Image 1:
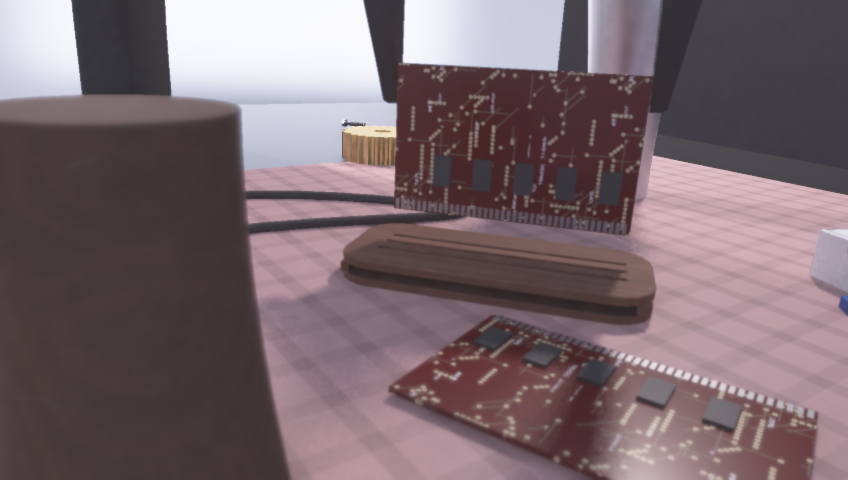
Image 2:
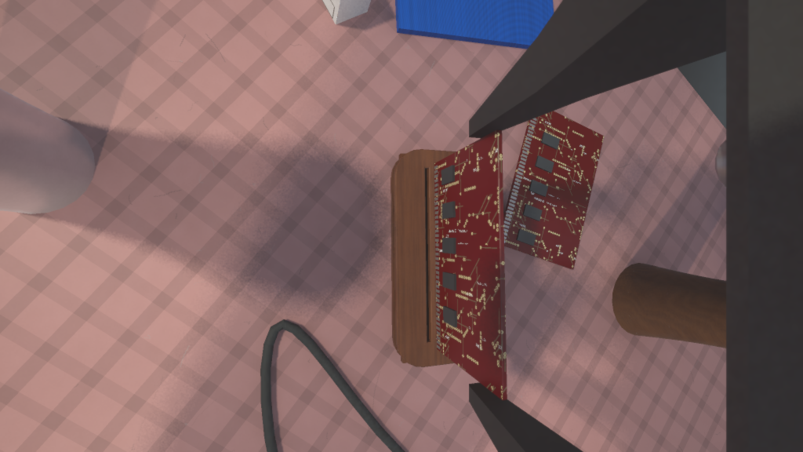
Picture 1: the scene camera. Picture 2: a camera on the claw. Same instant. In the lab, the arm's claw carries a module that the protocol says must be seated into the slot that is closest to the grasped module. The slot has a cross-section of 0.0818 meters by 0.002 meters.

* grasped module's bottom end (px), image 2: (436, 255)
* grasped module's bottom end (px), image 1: (506, 221)
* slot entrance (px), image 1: (503, 248)
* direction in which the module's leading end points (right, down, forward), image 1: [-0.04, 0.95, 0.31]
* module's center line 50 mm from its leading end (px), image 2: (501, 263)
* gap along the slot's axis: 10.2 mm
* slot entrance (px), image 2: (428, 254)
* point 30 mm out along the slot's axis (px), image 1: (511, 164)
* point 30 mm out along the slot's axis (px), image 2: (456, 257)
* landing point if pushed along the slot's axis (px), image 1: (503, 248)
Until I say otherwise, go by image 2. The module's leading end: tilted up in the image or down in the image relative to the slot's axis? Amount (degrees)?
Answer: 0 degrees
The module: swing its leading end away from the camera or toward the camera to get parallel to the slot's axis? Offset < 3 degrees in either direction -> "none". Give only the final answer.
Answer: none
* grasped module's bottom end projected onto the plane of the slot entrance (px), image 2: (428, 254)
